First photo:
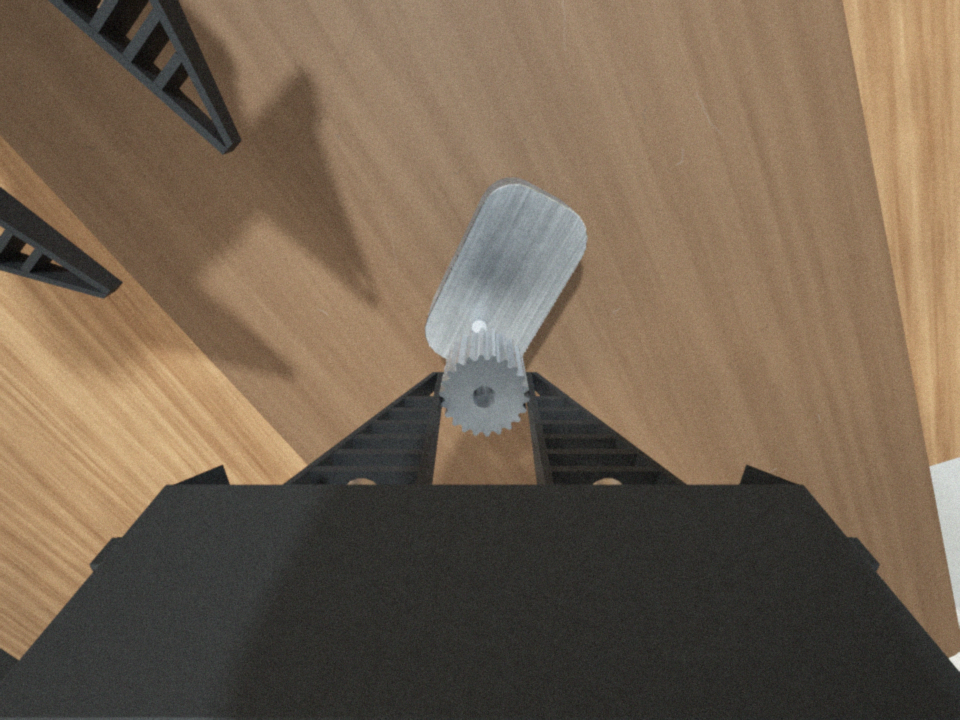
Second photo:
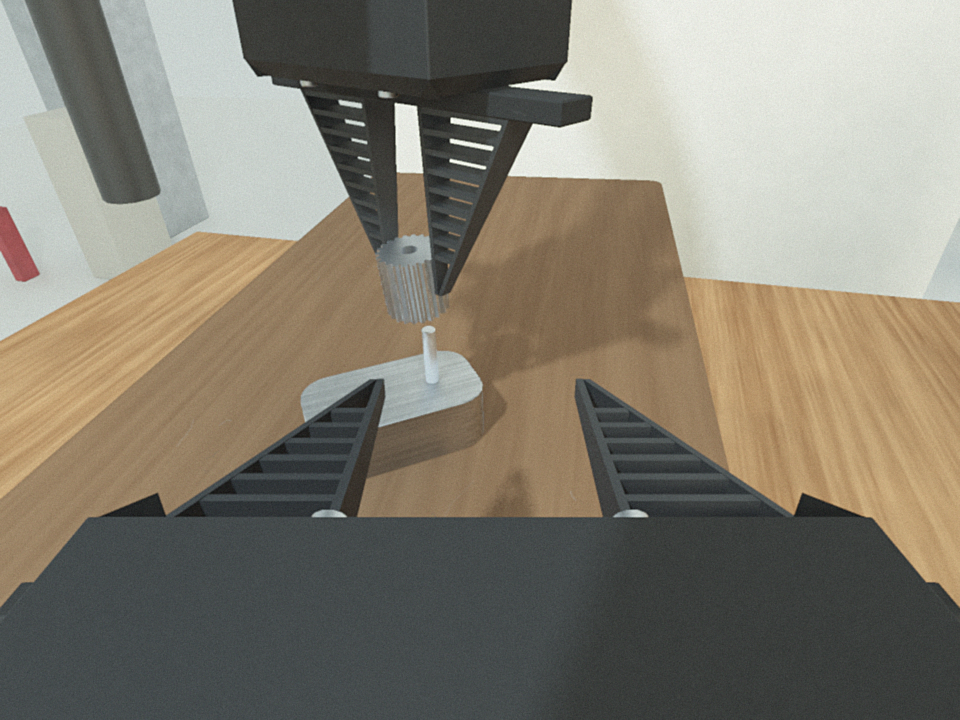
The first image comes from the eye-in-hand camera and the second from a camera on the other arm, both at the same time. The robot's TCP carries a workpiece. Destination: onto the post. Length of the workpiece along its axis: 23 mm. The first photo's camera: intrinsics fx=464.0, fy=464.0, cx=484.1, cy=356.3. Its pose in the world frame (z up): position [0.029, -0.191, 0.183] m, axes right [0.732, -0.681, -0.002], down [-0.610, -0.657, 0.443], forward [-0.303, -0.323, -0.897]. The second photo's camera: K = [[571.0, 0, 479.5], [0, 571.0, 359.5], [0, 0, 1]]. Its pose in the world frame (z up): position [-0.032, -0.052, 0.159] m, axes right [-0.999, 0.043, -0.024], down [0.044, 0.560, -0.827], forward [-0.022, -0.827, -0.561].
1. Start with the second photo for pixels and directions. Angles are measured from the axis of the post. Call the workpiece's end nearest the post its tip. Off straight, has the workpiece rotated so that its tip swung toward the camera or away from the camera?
Away from the camera
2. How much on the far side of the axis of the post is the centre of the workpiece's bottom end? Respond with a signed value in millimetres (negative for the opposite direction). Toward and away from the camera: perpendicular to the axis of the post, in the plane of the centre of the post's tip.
0.4
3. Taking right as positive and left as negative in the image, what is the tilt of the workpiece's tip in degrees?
4°
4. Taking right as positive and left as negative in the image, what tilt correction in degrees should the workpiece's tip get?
-4°
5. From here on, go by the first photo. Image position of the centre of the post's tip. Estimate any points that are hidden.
(478, 354)
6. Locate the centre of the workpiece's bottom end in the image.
(484, 364)
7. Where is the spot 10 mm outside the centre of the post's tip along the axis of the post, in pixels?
(477, 369)
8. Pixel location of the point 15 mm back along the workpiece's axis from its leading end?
(484, 384)
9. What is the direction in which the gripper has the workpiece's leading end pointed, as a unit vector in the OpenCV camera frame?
[0.01, -0.35, 0.94]
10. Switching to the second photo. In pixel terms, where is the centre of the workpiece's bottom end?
(418, 306)
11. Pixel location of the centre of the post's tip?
(428, 329)
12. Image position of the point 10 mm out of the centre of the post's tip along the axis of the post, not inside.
(426, 305)
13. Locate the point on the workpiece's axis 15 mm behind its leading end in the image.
(412, 270)
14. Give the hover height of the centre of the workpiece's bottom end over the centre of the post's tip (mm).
9.8 mm
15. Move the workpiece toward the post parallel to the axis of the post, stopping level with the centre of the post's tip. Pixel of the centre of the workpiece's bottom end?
(421, 329)
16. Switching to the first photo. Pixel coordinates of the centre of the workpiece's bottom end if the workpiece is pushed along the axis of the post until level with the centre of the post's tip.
(484, 350)
